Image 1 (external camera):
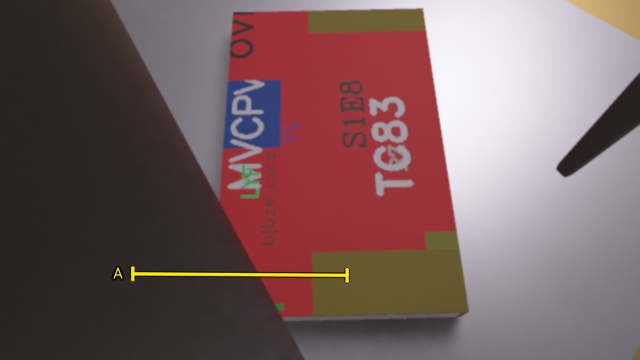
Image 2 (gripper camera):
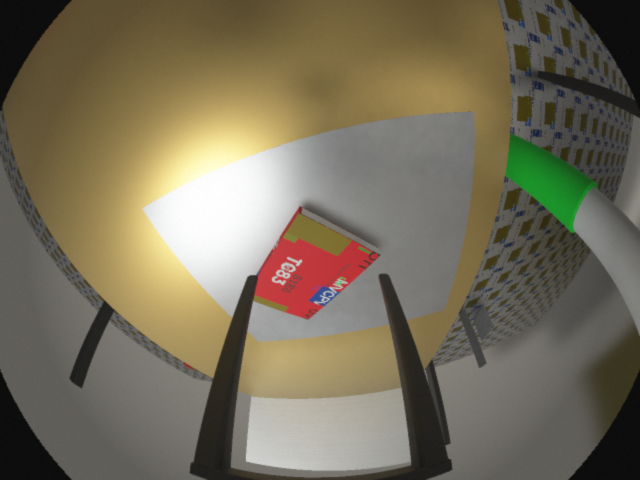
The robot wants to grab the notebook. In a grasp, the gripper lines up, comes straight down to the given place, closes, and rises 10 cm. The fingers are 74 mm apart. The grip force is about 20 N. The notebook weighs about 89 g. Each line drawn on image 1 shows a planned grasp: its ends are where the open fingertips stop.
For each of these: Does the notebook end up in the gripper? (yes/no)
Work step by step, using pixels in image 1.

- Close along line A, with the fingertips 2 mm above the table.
Open fingertips: [132, 273] and [347, 275]
Way in: a finger hits the notebook at [348, 267].
Answer: no
